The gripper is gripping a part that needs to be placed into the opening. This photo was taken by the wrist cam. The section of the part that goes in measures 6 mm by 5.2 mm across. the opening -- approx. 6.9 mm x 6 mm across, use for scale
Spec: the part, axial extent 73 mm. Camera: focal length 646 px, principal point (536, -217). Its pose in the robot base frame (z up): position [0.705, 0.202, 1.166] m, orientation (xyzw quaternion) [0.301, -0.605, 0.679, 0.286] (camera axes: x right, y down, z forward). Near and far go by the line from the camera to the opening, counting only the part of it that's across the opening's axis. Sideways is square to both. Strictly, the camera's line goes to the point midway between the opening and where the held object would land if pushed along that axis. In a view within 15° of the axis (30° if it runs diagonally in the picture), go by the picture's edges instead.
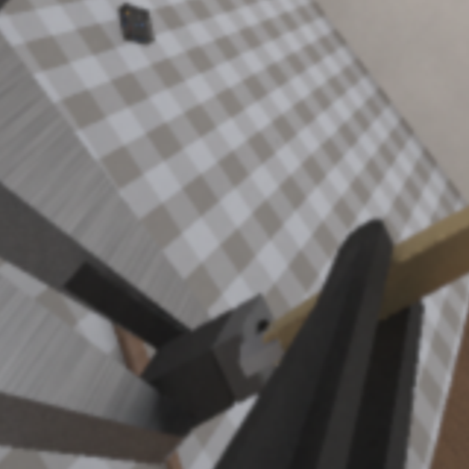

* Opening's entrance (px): (264, 338)
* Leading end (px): (248, 357)
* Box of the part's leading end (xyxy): [239, 339, 257, 377]
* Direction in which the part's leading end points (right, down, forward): [-0.89, 0.45, -0.05]
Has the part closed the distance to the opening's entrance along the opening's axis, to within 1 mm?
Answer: Yes
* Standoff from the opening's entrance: 0.6 mm
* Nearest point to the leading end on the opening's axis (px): (267, 336)
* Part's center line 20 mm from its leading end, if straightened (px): (346, 304)
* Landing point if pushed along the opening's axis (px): (245, 359)
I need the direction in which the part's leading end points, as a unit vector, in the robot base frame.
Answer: [0.24, -0.02, -0.97]
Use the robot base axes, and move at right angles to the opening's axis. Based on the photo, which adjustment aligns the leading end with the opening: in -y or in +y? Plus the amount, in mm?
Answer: 7.2 mm -y
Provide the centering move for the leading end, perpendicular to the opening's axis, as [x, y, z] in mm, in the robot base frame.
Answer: [-1.6, -7.2, -0.3]
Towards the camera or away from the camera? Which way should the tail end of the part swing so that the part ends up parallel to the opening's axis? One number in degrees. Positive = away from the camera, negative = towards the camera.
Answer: 0.0
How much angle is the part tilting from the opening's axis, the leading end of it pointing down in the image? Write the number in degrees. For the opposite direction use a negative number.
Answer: 0.0
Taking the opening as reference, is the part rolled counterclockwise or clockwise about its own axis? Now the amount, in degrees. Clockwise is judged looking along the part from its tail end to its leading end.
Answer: Can't tell exactly from this view: probably between 24.0 degrees clockwise and 11.0 degrees counterclockwise. I'd look again from closer, or from another side.
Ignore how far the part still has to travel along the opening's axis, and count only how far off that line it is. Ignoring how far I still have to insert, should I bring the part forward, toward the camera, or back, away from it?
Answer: I should bring it back.
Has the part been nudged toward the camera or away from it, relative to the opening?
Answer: Toward it
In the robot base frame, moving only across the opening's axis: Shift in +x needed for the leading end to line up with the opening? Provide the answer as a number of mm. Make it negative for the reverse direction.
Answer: -1.6
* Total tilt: 0.0 degrees
